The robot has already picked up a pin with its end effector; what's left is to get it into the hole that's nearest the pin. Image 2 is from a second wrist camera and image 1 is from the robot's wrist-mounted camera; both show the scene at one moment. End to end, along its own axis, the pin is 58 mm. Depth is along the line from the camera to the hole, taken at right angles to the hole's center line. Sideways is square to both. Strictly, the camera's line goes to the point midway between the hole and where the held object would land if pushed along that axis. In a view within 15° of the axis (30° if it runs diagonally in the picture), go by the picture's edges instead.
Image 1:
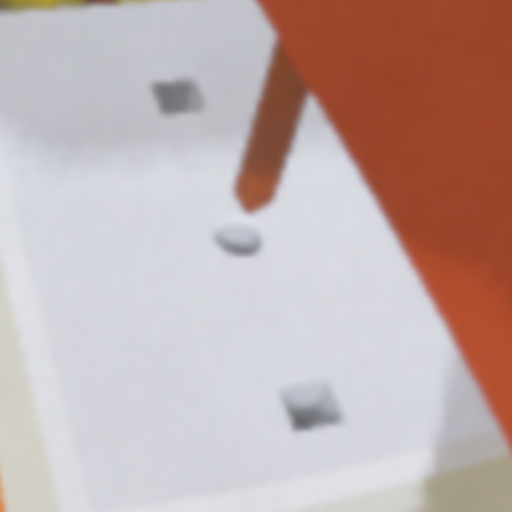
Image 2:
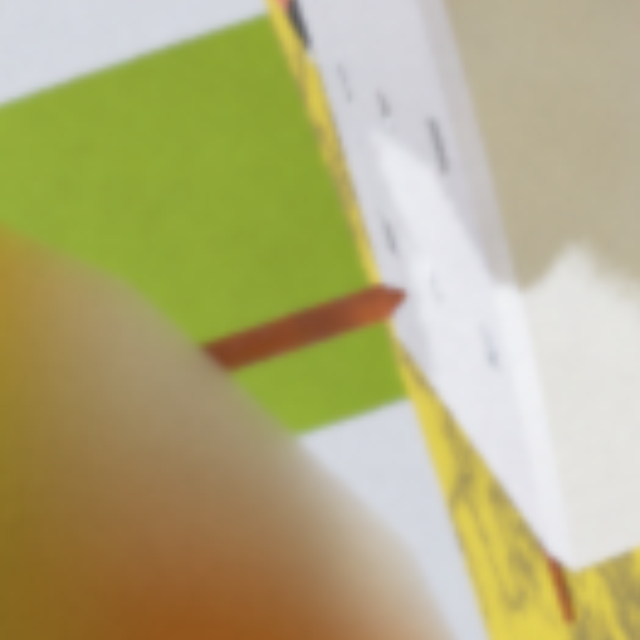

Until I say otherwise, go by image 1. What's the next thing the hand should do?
It's lined up and straight, so guide it straight in.
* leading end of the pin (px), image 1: [248, 210]
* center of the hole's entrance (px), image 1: [240, 235]
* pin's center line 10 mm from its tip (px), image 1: [272, 132]
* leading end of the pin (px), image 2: [405, 293]
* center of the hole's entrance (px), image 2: [433, 284]
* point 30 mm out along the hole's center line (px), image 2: [185, 368]
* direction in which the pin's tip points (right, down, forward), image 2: [0.94, -0.32, -0.09]
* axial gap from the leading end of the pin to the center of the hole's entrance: 3.4 mm
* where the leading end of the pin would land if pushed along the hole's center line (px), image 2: [433, 284]
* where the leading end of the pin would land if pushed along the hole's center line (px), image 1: [240, 235]
